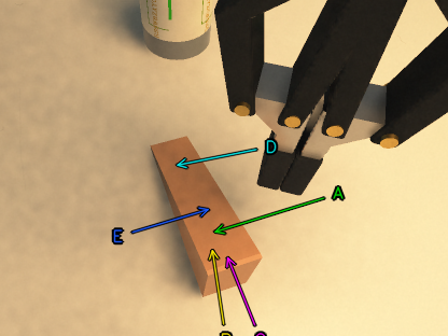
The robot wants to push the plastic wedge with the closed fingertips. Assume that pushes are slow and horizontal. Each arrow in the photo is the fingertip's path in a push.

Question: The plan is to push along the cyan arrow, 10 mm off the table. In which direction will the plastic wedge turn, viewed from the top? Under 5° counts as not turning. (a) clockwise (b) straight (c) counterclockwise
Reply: c

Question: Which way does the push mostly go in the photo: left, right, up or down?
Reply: left
